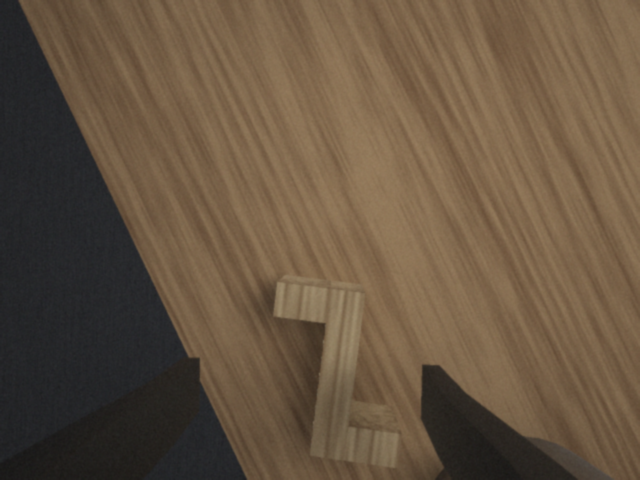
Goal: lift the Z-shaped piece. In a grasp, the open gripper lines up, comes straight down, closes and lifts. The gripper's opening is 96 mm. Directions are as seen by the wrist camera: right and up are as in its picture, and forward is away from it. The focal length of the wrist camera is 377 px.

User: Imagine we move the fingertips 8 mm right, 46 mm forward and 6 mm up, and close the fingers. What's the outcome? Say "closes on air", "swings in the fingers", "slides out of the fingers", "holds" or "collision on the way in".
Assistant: holds

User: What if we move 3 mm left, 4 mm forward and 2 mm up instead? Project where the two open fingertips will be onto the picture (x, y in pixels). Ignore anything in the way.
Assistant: [196, 375] and [412, 382]

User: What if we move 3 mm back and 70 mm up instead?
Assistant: [197, 224] and [423, 228]

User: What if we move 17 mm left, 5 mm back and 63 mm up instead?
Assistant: [155, 241] and [382, 245]

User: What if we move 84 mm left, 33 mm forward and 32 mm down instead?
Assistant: [59, 420] and [240, 427]

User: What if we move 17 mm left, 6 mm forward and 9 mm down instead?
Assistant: [166, 398] and [378, 405]

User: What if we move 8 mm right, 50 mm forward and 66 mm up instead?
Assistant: [241, 234] and [411, 237]

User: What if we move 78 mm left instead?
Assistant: [21, 384] and [238, 391]

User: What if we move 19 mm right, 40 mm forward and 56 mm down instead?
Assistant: [258, 459] and [436, 466]
